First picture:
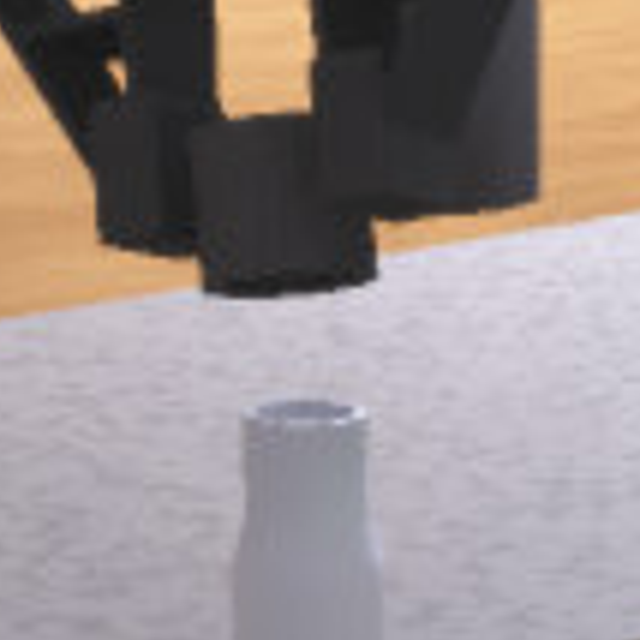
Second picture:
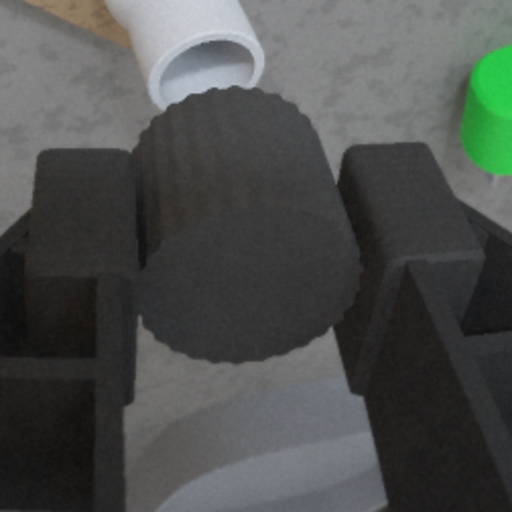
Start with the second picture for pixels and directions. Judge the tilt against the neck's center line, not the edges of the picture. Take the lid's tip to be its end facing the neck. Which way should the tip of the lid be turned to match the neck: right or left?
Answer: Left
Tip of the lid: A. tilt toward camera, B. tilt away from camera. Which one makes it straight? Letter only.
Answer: A
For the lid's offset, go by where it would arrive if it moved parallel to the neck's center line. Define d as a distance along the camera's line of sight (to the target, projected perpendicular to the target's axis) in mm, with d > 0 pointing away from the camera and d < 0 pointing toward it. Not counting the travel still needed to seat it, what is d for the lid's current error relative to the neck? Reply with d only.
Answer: -1.9
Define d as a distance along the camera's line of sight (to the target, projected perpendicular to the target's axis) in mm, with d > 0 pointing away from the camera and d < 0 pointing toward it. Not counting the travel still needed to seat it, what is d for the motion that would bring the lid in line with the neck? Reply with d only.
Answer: 1.9
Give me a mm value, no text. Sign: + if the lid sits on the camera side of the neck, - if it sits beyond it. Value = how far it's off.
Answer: 1.9
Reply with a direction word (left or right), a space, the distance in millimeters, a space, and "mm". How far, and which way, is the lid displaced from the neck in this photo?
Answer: left 1.7 mm
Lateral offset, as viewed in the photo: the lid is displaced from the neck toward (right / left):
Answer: Left
